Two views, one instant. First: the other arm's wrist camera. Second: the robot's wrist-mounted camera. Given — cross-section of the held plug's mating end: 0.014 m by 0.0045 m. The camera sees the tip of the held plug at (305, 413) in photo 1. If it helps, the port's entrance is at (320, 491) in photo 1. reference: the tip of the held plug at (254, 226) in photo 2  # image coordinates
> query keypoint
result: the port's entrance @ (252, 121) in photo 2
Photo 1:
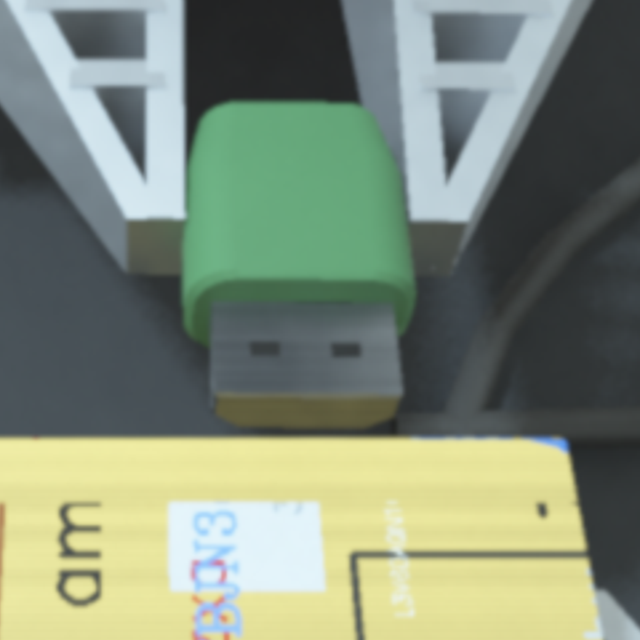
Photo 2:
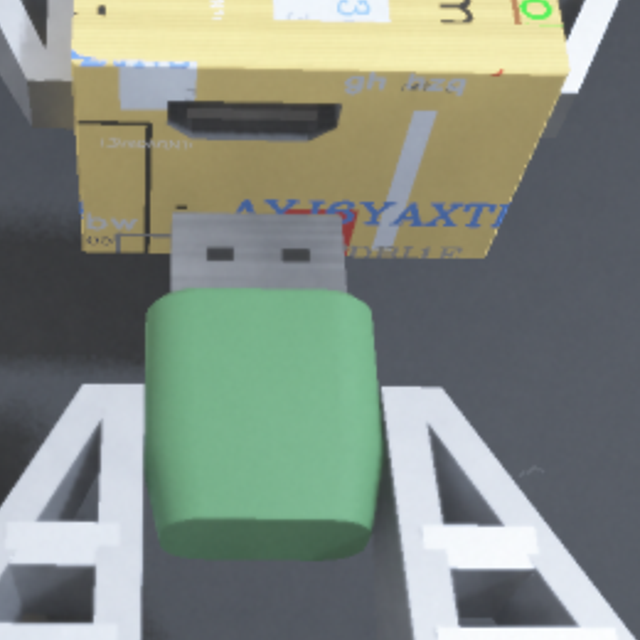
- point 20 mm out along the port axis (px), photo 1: (302, 270)
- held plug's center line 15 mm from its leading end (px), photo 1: (294, 257)
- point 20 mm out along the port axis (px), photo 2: (259, 325)
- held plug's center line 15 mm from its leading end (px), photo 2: (259, 385)
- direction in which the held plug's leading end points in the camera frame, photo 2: [0.01, -0.87, 0.49]
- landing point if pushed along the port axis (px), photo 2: (251, 143)
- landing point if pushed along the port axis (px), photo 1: (312, 513)
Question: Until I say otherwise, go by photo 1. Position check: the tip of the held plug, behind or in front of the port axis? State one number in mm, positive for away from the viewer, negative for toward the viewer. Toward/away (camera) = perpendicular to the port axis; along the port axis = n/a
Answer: +3.0
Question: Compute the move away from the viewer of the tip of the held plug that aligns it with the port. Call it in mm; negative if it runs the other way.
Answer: -3.0
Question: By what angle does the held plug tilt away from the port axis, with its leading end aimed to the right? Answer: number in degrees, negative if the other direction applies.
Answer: 0
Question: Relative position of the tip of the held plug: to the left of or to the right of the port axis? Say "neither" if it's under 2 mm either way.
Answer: neither
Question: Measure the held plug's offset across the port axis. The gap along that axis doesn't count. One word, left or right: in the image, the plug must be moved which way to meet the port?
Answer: right
